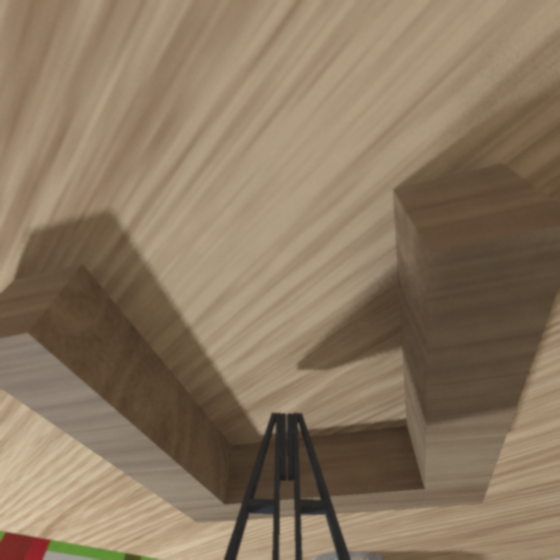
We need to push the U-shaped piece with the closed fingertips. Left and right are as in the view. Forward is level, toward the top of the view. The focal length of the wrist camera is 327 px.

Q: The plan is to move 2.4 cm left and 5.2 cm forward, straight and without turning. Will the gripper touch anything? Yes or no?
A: No

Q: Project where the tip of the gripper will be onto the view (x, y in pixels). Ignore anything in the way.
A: (203, 321)

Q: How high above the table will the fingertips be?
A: 1.6 cm
